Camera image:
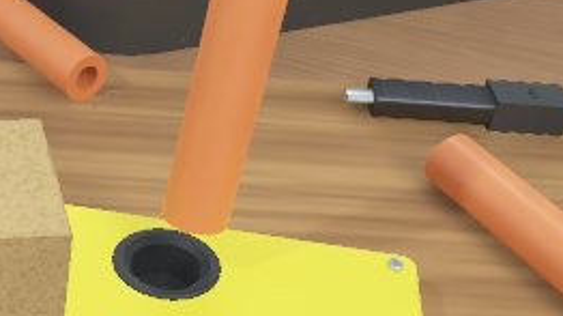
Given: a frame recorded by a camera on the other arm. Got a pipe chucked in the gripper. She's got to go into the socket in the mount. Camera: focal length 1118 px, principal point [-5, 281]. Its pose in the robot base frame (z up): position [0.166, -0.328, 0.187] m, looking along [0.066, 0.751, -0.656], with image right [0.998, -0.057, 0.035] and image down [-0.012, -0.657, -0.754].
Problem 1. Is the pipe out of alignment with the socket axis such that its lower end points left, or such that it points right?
left
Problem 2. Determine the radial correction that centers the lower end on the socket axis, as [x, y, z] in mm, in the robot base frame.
[-4.8, 0.3, 0.0]
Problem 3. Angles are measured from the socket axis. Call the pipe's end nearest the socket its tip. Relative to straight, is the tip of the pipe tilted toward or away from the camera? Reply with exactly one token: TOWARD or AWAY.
TOWARD
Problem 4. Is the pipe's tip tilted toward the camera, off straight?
Yes.
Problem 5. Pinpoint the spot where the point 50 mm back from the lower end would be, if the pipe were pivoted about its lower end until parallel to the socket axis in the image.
[231, 24]
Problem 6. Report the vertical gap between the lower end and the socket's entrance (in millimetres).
13.2 mm
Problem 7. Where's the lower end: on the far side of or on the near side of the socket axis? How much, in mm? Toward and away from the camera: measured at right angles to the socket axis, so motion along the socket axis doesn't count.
far side, 1.1 mm
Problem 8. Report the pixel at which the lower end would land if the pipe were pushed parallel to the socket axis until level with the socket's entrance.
[186, 261]
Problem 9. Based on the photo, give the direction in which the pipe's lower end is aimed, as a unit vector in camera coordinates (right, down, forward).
[-0.12, 0.83, 0.54]
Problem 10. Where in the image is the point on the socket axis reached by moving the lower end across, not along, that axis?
[174, 217]
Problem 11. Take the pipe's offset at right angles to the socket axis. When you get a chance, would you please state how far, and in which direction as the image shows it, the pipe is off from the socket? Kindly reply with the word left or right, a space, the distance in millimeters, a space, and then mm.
right 4.6 mm
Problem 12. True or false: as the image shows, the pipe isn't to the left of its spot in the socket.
True
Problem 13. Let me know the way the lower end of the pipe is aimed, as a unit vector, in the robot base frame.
[-0.09, -0.14, -0.99]
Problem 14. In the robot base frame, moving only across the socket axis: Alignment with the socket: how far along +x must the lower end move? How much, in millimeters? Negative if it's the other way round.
-4.8
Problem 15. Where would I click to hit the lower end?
[194, 218]
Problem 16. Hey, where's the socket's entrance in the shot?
[166, 260]
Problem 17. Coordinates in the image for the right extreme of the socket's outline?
[203, 267]
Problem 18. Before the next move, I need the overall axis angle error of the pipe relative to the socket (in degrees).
9°
